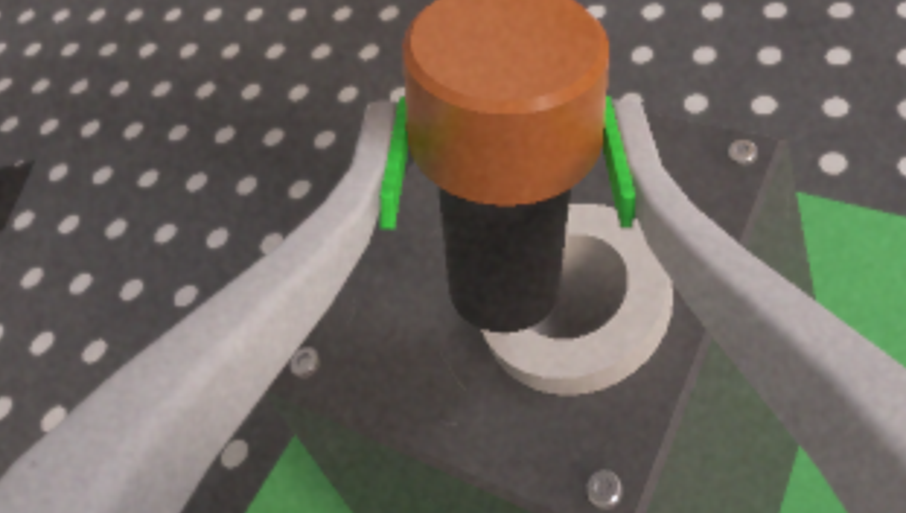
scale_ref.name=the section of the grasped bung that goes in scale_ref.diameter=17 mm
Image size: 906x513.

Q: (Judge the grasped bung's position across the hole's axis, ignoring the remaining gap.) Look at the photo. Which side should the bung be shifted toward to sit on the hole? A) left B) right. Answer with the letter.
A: B
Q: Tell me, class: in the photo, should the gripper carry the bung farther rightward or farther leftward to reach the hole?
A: It should carry it farther rightward.
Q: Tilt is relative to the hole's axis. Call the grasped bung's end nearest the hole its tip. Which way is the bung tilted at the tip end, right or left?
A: Left
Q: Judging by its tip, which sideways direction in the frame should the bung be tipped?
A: Right
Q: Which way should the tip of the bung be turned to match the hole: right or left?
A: Right
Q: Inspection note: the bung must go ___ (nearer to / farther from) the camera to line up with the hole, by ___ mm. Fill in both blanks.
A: Farther from, 5 mm
